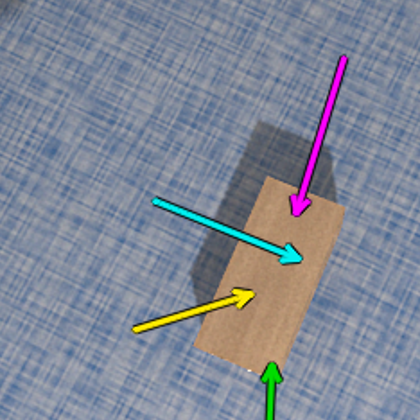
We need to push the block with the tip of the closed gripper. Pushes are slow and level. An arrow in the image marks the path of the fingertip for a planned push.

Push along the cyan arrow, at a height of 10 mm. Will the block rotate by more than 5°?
Yes
